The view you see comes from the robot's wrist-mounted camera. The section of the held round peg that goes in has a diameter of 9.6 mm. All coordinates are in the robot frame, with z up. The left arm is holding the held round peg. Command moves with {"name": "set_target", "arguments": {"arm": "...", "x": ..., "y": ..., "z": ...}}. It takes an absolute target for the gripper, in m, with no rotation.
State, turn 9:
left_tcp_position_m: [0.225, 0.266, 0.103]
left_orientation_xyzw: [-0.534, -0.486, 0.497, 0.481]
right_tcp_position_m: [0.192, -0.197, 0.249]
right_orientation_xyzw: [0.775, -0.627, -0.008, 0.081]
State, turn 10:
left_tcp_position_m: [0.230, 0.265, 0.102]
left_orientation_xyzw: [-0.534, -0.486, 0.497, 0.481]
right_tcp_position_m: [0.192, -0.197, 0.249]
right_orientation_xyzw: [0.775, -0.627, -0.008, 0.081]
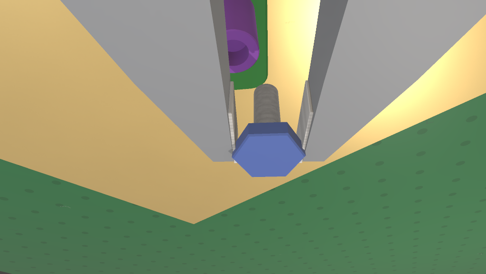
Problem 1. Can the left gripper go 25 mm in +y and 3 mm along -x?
{"name": "set_target", "arguments": {"arm": "left", "x": 0.227, "y": 0.290, "z": 0.102}}
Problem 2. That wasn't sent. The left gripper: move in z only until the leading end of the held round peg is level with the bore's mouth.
{"name": "set_target", "arguments": {"arm": "left", "x": 0.230, "y": 0.265, "z": 0.097}}
